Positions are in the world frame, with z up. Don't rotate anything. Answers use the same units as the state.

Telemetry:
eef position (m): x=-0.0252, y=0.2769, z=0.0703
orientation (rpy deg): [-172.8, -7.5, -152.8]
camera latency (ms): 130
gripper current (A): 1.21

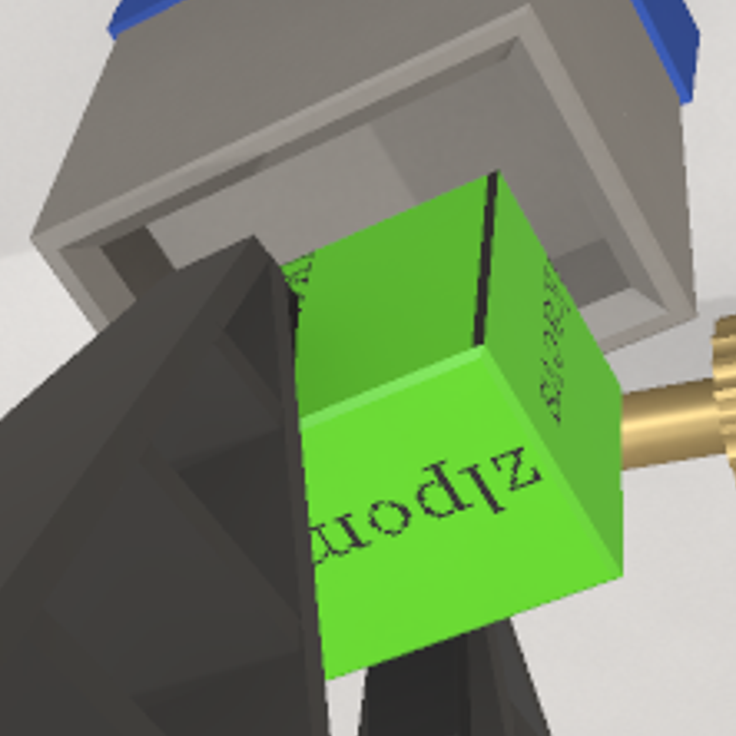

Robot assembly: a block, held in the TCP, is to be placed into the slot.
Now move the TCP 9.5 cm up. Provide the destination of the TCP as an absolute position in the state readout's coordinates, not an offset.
x=-0.0252, y=0.2769, z=0.1653
